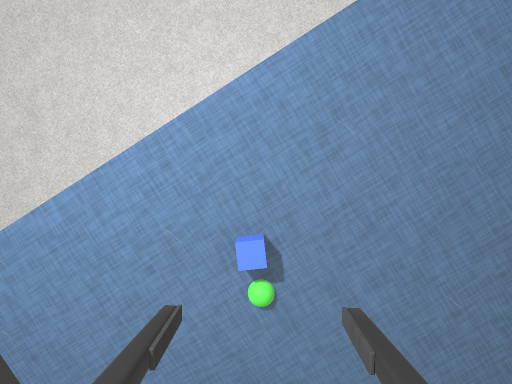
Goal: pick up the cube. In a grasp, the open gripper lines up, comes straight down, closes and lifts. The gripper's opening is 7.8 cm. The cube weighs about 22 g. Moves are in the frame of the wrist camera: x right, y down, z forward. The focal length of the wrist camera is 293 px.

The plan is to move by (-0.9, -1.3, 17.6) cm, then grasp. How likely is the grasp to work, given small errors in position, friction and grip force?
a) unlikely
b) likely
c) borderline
c

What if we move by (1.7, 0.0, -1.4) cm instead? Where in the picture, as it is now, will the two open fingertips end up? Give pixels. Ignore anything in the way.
(211, 325) and (389, 328)

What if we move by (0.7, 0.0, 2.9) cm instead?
(206, 291) and (338, 293)
